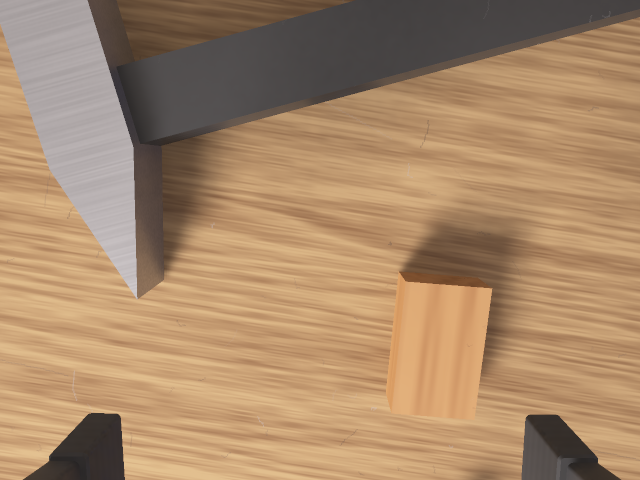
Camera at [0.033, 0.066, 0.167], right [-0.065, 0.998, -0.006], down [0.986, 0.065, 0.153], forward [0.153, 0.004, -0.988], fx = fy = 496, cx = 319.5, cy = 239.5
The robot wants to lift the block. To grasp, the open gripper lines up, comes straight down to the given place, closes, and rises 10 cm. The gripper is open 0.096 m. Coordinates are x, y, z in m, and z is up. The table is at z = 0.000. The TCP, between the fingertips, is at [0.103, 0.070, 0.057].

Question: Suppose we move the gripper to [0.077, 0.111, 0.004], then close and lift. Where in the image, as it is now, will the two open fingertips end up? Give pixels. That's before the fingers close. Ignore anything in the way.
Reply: [305, 303] and [588, 304]

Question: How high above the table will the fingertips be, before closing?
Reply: 0.004 m

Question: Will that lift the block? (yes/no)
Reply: yes
